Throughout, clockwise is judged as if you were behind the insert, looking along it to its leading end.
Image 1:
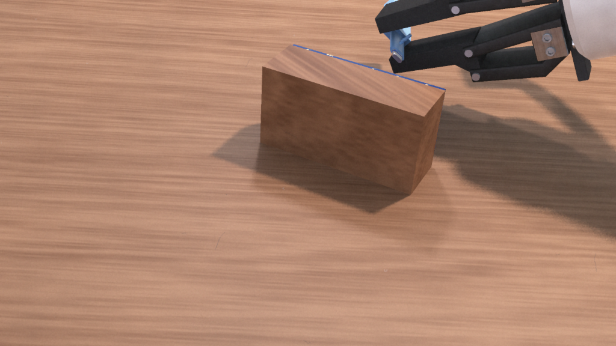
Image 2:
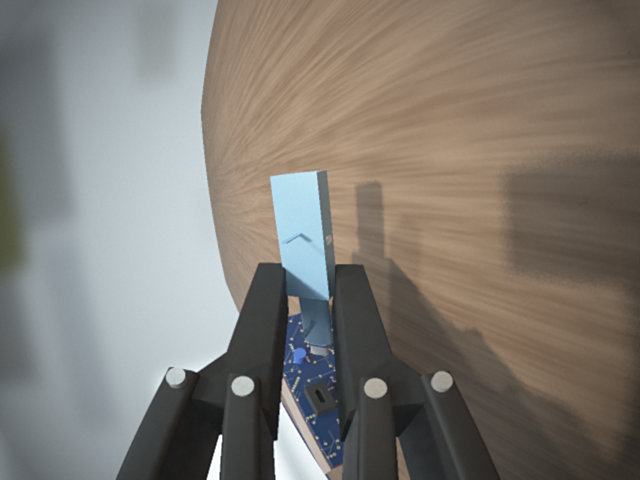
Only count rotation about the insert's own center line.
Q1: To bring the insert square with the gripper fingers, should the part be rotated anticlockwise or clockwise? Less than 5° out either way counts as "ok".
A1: Anticlockwise
